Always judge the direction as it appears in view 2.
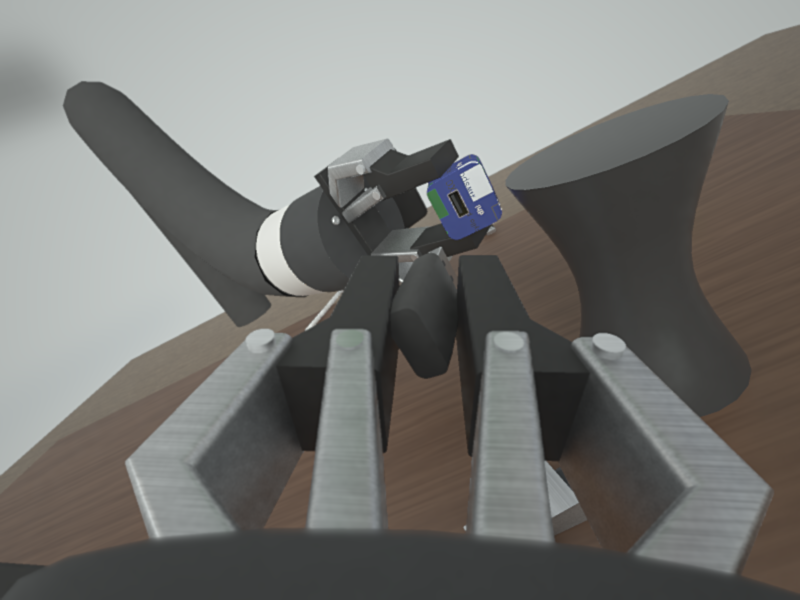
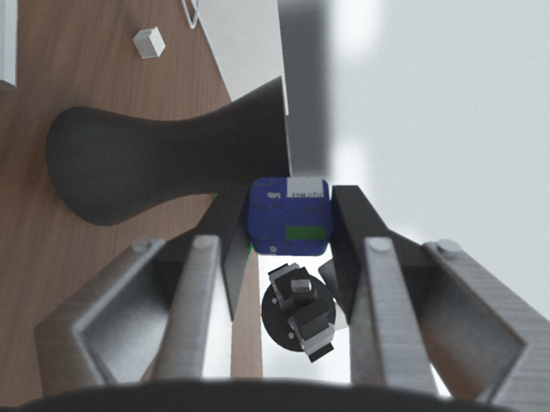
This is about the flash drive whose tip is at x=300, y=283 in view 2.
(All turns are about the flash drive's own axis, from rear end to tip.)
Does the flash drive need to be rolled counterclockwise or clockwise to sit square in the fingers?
Counterclockwise

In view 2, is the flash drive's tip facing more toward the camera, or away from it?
Toward
